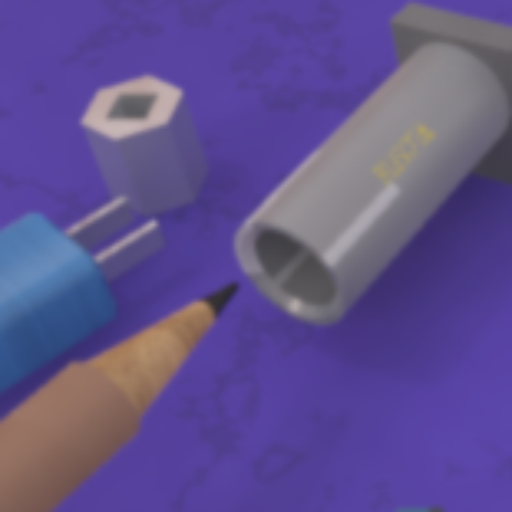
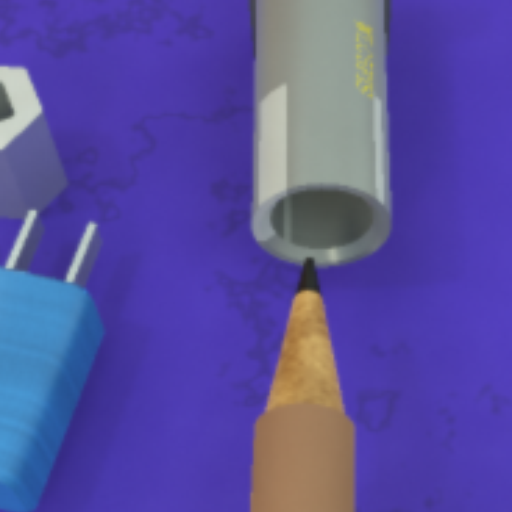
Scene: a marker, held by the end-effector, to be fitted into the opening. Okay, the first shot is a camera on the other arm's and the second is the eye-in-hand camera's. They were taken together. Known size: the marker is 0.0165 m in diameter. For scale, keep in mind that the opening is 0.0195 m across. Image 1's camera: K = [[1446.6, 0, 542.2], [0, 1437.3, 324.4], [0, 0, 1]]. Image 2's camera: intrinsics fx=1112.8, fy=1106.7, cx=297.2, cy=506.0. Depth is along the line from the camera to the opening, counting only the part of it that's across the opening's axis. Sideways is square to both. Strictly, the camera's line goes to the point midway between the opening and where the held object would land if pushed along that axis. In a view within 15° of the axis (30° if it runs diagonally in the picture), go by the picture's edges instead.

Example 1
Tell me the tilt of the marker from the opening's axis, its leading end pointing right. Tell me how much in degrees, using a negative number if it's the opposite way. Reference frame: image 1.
4

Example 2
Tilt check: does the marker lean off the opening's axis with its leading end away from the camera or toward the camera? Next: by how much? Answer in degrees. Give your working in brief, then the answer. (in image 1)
If it were straight, the marker would be seen about 61° from end-on
It's seen about 58° from end-on
Its back end leans 61 - 58 = 3° toward the camera, so its leading end points away from the camera
So: 3° away

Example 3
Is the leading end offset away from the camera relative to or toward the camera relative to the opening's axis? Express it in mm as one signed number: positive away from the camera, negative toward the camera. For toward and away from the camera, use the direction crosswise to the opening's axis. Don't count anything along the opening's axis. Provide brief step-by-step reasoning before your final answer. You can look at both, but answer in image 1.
Image 1: leading end at [236, 285], opening at [289, 274]
Image 2: leading end at [309, 260], opening at [321, 227]
Let g be the gap along the axis, d the offset away from image 1's camera, and s the offset to the right in image 1
s ≈ -6.0 mm
In image 1 it looks 8.2 mm out along the axis: 0.86 g + 0.5 d + 0.01 s = 8.2
In image 2 it looks -2.2 mm across the axis (right is positive): -0.65 d + 0.76 s = -2.2
Solving: g = 11.7 mm, d = -3.6 mm
So: -3.6
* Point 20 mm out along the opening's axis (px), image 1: [226, 341]
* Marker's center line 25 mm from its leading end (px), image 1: [144, 364]
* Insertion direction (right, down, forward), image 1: [0.49, -0.66, 0.58]
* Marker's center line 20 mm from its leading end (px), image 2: [306, 352]
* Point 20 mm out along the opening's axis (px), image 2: [322, 319]
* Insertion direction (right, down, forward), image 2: [0.00, -0.93, 0.37]
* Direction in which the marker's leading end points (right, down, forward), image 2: [0.03, -0.89, 0.45]
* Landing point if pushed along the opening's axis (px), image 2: [309, 206]
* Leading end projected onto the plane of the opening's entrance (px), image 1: [273, 246]
